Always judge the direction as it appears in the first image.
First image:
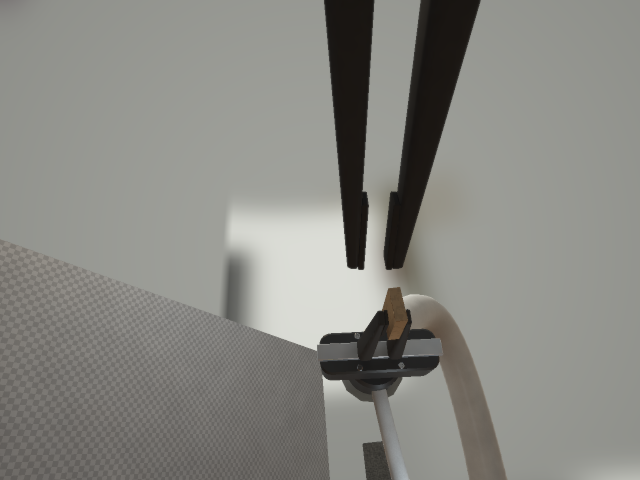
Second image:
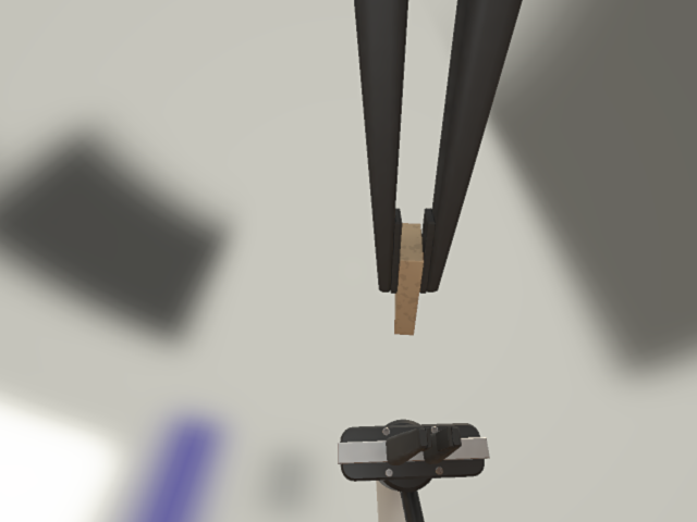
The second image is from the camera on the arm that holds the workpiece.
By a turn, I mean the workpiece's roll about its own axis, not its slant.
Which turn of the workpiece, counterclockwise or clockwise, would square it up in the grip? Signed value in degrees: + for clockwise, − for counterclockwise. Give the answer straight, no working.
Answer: 4
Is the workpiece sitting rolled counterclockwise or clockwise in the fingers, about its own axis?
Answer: counterclockwise
